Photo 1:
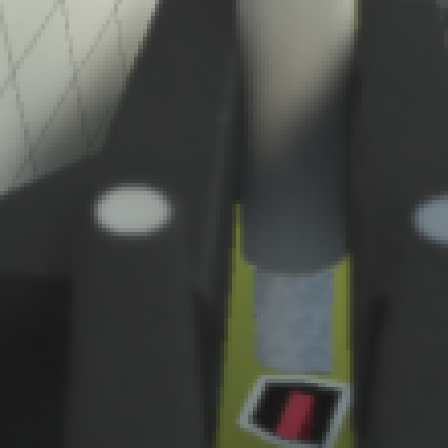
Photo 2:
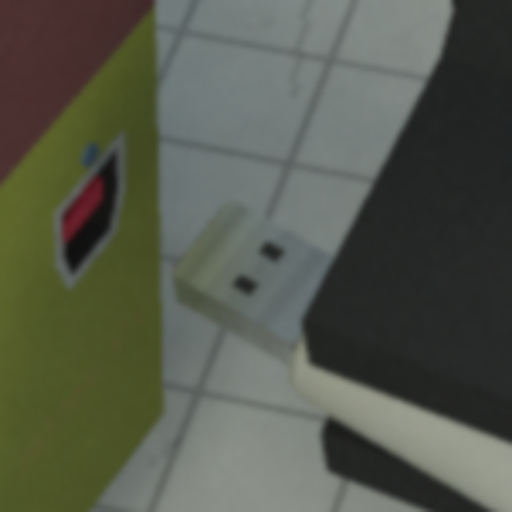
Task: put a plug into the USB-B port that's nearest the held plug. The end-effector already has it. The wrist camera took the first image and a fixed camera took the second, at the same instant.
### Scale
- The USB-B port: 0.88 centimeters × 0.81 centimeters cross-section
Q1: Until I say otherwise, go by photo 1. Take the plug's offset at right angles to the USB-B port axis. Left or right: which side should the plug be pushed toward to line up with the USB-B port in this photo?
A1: right
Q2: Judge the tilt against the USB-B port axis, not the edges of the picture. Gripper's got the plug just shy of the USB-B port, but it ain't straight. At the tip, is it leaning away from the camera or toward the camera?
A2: Toward
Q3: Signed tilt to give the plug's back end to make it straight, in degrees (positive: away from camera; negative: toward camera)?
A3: -8°
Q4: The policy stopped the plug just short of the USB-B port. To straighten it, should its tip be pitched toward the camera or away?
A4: Its tip should be pitched away from the camera.
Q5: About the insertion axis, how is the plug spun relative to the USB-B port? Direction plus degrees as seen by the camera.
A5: CCW 14°
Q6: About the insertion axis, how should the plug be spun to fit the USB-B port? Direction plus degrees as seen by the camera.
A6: CW 14°
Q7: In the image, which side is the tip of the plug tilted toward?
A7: Right
